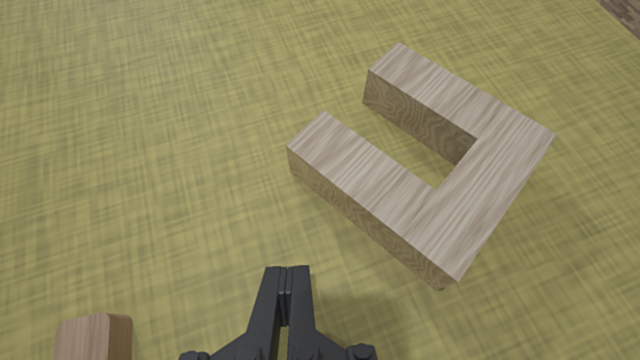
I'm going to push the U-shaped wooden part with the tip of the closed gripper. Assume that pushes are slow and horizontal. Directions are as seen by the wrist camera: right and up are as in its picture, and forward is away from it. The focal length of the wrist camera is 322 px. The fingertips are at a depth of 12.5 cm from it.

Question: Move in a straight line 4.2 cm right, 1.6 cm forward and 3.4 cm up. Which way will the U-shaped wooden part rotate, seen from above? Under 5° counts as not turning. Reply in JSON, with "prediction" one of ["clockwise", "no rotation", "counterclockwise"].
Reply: {"prediction": "no rotation"}

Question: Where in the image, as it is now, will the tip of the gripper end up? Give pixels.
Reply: [388, 194]

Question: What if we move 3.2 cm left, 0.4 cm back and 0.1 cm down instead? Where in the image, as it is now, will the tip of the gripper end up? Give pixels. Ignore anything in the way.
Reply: [202, 288]

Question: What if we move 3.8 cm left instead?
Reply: [190, 282]
